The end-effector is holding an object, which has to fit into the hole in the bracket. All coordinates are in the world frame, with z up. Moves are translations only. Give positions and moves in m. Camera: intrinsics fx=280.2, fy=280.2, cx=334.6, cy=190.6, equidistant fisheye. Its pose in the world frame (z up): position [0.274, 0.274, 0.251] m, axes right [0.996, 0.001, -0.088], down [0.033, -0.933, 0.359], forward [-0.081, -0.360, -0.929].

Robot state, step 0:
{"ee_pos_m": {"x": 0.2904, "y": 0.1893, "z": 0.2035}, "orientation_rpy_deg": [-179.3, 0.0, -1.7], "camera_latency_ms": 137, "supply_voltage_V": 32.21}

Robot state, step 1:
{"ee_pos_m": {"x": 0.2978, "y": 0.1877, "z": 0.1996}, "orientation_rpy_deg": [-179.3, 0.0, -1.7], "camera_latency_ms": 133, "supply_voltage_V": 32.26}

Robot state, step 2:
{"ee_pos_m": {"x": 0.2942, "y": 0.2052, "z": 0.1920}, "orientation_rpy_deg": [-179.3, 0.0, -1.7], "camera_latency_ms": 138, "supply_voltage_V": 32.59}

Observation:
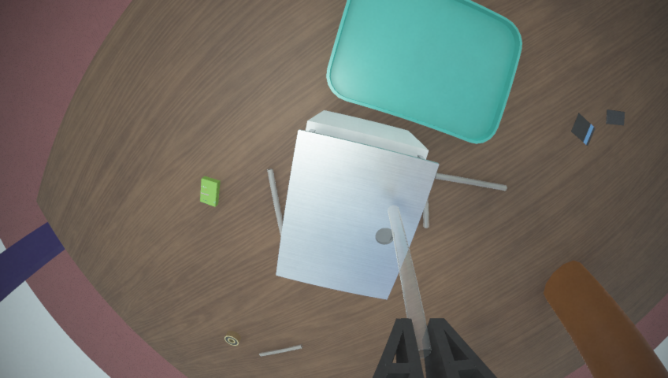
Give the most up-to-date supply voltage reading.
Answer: 32.59 V

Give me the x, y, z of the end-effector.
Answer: {"x": 0.2942, "y": 0.2052, "z": 0.1920}

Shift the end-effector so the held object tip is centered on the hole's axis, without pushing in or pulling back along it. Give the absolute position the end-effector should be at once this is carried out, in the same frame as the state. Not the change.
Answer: {"x": 0.2925, "y": 0.1827, "z": 0.1920}
